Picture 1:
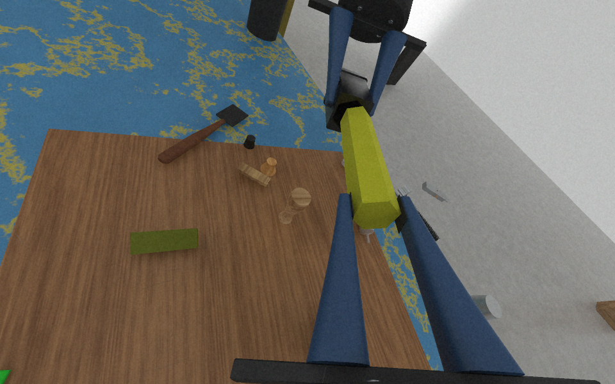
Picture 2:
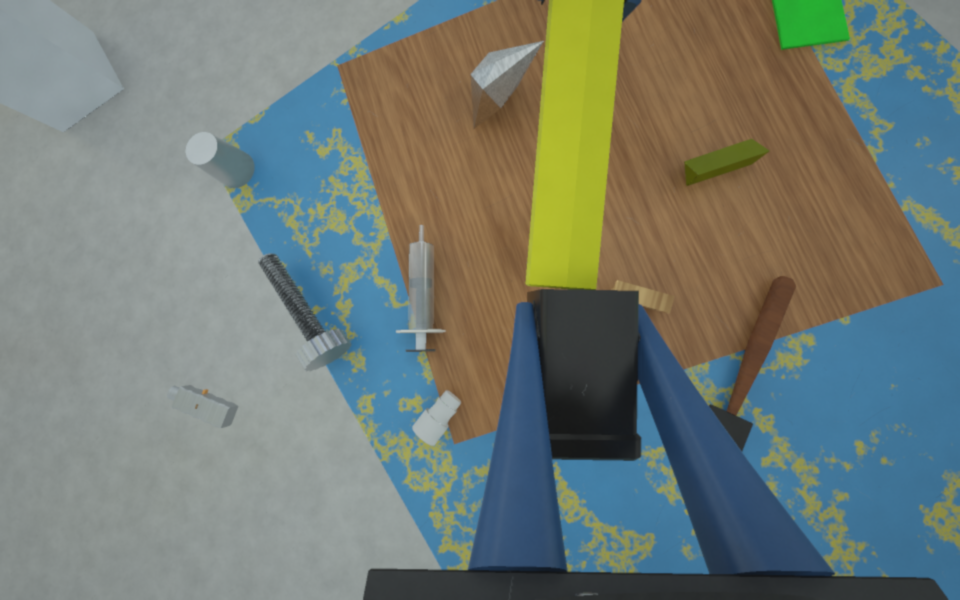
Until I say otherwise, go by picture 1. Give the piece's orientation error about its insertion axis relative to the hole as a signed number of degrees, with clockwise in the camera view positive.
2°

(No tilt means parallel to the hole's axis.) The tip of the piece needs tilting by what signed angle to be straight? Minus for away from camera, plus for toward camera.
+5°

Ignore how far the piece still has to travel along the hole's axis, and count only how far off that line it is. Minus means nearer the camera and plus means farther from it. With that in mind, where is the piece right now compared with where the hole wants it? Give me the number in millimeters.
+4.8 mm

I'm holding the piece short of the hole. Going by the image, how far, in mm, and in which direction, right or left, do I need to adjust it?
5.1 mm, left
